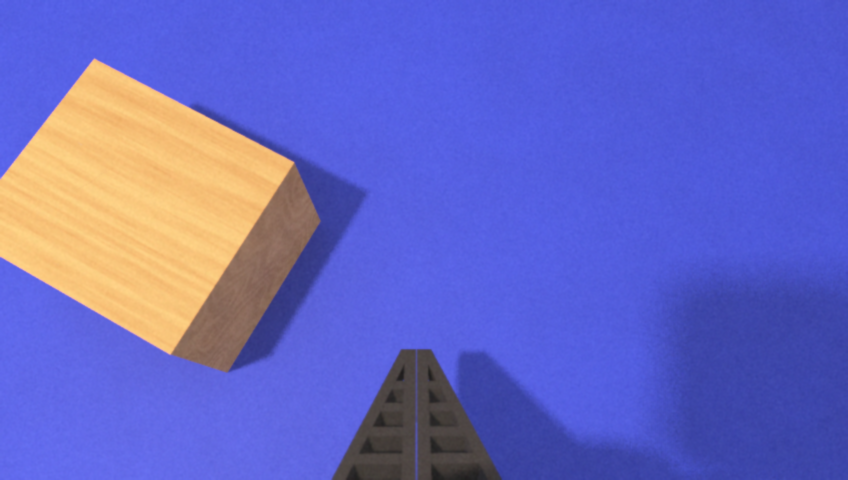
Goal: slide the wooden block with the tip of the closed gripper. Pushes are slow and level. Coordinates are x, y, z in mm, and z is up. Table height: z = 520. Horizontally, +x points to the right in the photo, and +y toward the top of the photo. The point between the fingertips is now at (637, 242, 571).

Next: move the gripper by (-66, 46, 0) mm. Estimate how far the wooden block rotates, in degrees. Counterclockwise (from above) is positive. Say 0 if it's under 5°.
8

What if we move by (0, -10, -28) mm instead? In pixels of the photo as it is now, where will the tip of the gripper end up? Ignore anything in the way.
(416, 398)

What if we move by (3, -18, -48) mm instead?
(425, 422)

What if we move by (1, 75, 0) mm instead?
(419, 115)

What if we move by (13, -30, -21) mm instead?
(459, 464)

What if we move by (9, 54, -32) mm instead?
(443, 211)

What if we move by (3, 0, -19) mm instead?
(426, 362)

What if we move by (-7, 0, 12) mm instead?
(390, 350)
